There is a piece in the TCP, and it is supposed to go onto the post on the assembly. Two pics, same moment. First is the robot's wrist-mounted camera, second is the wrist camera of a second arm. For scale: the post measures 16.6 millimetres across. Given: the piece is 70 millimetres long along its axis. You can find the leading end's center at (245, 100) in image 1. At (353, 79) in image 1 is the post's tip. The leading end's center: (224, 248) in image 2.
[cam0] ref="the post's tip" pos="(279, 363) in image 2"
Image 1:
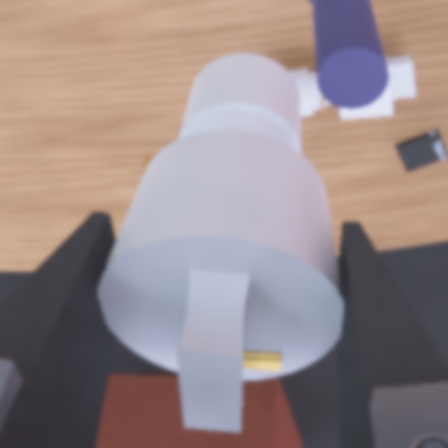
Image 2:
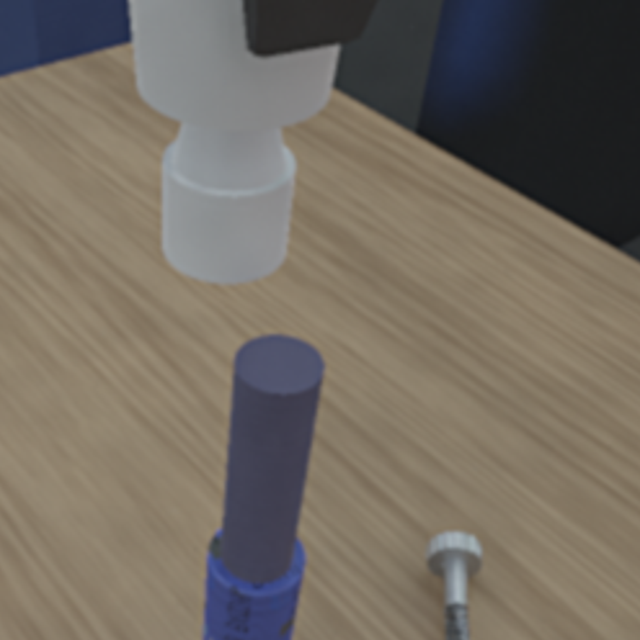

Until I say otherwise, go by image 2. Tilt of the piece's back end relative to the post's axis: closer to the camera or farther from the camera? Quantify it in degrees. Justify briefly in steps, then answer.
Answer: If it were straight, the piece would be seen about 56° from end-on
It's seen about 56° from end-on
Its back end leans 56 - 56 = 0°
Final answer: 0 degrees

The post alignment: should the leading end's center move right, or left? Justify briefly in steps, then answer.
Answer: Leading end at (224, 248), post at (279, 363)
Gap along the axis ≈ 10.0 mm
Pushed straight on, it lands at (221, 291)
Its miss has a component of 63.2 px left
Scale that way ≈ 5.27 px/mm
Offset = 63.2 / 5.27 = 12.0 mm
Final answer: Right

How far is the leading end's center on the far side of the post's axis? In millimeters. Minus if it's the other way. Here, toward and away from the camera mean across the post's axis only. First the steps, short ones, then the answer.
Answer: Image 2: leading end at (224, 248), post at (279, 363)
Image 1: leading end at (245, 100), post at (353, 79)
Let g be the gap along the axis, d the offset away from image 2's camera, and s the offset to the right in image 2
s ≈ -12.0 mm
In image 2 it looks 20.5 mm out along the axis: 0.76 g + 0.65 d + 0.03 s = 20.5
In image 1 it looks 1.0 mm out along the axis: 0.53 g - 0.57 d - 0.62 s = 1.0
Solving: g = 9.9 mm, d = 20.5 mm
Final answer: 20.5

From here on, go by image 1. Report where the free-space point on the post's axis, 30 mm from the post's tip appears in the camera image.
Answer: (365, 163)

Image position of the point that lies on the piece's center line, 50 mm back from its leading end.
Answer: (224, 282)

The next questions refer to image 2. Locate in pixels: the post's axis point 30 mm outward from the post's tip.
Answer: (296, 220)

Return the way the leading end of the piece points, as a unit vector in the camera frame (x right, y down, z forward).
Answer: [-0.04, 0.69, 0.72]

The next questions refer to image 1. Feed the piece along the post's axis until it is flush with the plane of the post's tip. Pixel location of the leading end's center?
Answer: (248, 76)
